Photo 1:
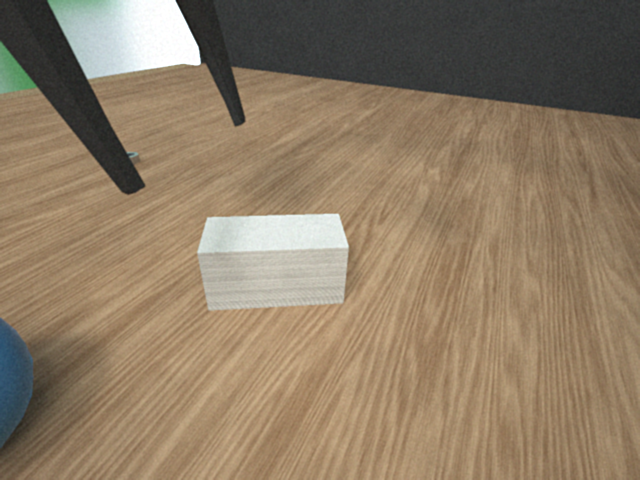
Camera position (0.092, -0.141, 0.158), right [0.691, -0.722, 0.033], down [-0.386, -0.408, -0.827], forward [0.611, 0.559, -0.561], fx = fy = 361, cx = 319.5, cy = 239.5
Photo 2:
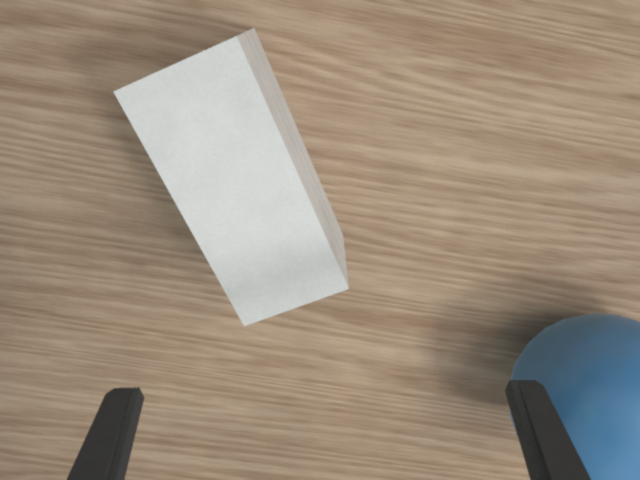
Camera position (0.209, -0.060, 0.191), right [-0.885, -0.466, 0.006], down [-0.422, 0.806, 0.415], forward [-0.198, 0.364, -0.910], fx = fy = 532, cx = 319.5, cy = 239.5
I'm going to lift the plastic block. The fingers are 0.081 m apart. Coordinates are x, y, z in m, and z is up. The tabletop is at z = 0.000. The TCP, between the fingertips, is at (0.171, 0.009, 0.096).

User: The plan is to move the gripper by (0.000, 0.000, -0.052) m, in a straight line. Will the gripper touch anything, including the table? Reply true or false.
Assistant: false

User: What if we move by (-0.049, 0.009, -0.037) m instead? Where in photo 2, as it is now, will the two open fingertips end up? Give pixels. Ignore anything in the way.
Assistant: (319, 388) and (580, 383)

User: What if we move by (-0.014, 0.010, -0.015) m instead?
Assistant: (199, 398) and (509, 392)
